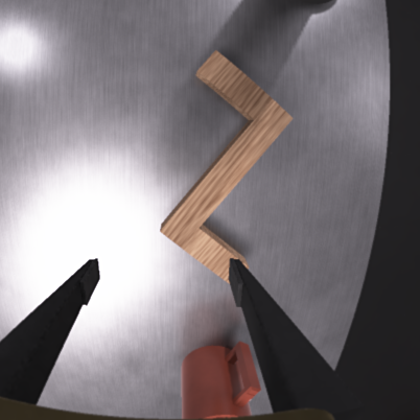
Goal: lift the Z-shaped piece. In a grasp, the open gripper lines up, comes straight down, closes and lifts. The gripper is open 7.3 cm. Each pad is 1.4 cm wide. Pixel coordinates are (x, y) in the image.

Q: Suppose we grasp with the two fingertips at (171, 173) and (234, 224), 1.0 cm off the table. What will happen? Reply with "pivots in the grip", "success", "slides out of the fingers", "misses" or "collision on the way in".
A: success
